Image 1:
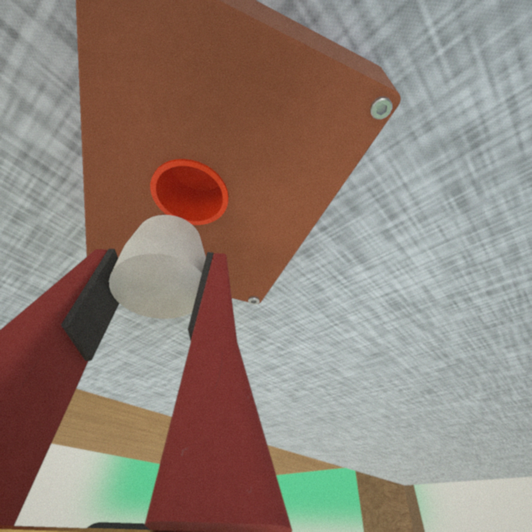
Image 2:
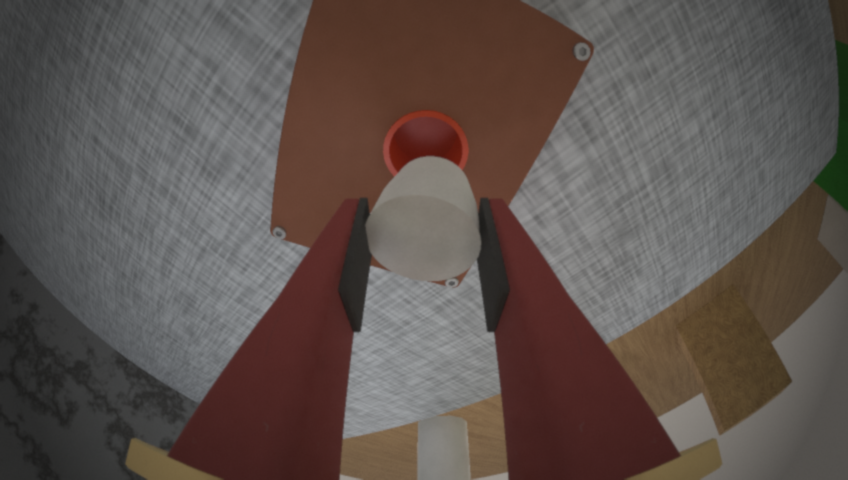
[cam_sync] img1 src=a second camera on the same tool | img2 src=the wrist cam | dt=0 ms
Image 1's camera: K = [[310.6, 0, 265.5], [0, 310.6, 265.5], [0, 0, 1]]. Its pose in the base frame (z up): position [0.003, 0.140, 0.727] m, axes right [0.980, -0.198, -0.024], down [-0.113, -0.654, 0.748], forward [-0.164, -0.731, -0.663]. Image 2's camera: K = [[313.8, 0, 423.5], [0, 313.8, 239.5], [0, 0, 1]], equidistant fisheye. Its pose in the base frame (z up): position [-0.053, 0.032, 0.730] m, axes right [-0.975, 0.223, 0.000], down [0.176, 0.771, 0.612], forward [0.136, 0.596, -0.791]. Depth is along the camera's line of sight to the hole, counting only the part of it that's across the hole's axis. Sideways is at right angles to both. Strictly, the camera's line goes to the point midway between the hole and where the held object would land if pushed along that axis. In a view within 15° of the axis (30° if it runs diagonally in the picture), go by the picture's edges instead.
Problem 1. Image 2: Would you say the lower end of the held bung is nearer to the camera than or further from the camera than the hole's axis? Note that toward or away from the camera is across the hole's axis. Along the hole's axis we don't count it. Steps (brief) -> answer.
Image 2: leading end at (432, 188), hole at (425, 151)
Image 1: leading end at (169, 240), hole at (189, 195)
Let g be the gap along the axis, d the offset away from image 2's camera, and s the offset to the right in image 2
s ≈ 1.8 mm
In image 2 it looks 10.7 mm out along the axis: 0.37 g + 0.93 d - 0.02 s = 10.7
In image 1 it looks 16.8 mm out along the axis: 0.62 g - 0.71 d + 0.33 s = 16.8
Solving: g = 27.0 mm, d = 0.8 mm
Answer: Further

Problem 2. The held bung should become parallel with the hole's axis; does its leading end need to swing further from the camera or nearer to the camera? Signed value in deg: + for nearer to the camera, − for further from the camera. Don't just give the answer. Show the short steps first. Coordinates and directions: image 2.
If it were straight, the held bung would be seen about 28° from end-on
It's seen about 34° from end-on
Its rear end leans 34 - 28 = 6° further from the camera, so its leading end points nearer to the camera
Answer: -6
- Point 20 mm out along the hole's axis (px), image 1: (179, 229)
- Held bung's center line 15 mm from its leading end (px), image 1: (163, 271)
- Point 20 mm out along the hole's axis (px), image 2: (426, 176)
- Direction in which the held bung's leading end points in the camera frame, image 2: [0.13, -0.68, 0.72]
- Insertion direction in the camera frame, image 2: [0.00, -0.61, 0.79]
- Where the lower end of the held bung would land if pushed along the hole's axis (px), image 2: (430, 153)
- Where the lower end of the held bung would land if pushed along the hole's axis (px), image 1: (185, 194)

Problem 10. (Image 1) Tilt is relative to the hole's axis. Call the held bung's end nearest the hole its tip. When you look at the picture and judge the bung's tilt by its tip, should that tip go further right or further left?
The tip should go further right.

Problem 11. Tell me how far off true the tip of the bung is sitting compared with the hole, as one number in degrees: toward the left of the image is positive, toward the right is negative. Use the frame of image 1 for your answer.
5°
